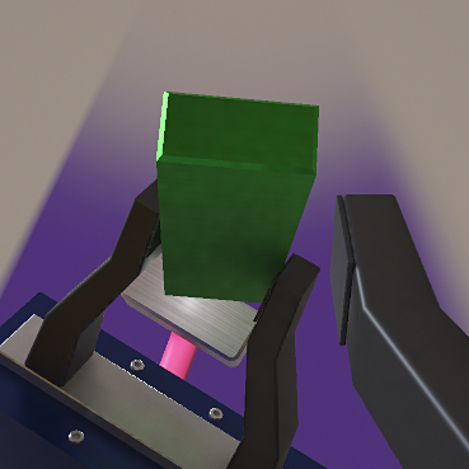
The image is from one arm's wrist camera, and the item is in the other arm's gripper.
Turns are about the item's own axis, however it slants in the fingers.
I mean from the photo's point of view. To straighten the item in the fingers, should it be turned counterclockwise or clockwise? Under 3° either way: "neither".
Clockwise
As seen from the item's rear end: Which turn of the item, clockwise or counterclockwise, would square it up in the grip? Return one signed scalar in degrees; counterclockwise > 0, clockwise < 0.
27
